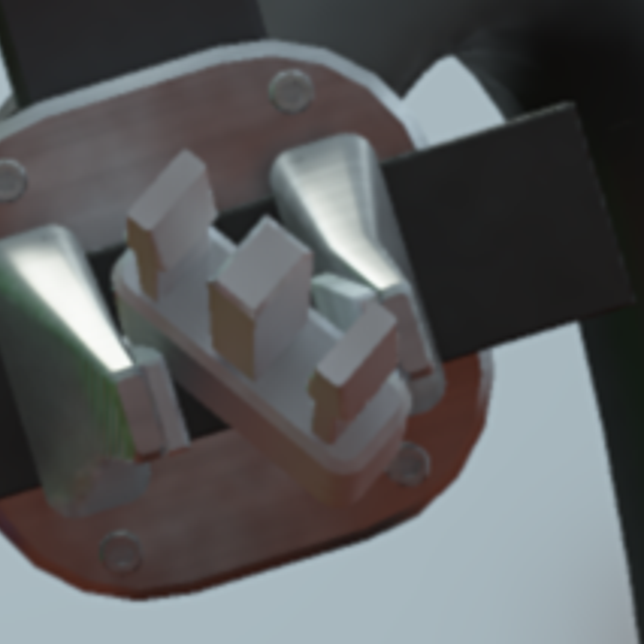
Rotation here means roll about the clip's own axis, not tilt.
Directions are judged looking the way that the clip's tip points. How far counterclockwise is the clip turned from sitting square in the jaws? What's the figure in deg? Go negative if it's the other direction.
-32
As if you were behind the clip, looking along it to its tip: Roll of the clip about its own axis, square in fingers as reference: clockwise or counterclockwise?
clockwise
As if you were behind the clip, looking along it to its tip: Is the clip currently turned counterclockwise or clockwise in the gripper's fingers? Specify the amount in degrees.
32° clockwise
